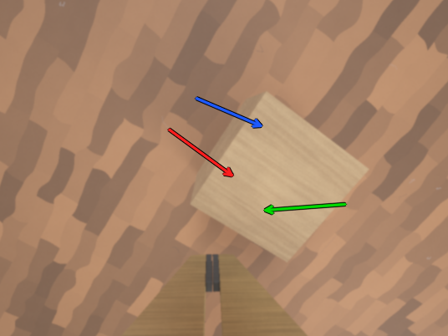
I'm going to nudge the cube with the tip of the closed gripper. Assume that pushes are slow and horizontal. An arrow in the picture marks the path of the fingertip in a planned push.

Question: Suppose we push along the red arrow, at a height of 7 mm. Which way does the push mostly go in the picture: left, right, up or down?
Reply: right

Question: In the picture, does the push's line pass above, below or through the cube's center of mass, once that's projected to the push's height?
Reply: Below it

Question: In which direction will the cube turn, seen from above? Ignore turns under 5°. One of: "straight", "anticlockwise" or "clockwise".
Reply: anticlockwise
